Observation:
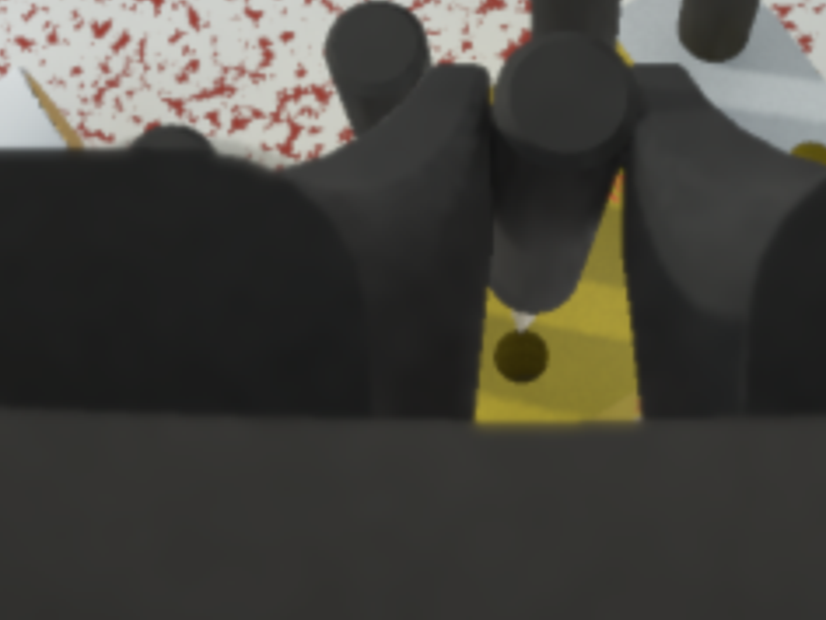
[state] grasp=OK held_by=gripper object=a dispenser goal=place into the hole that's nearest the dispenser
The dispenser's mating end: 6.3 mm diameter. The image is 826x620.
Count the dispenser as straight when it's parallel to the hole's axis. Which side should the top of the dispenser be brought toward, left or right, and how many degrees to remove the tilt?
Left, 3°
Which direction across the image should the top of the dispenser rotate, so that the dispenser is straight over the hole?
Left
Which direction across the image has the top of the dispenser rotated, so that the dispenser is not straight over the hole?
Right
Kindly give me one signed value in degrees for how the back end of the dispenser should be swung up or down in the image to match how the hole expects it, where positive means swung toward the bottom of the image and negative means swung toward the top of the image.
-2°
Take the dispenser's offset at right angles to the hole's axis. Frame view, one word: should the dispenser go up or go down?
down
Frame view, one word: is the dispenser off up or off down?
up
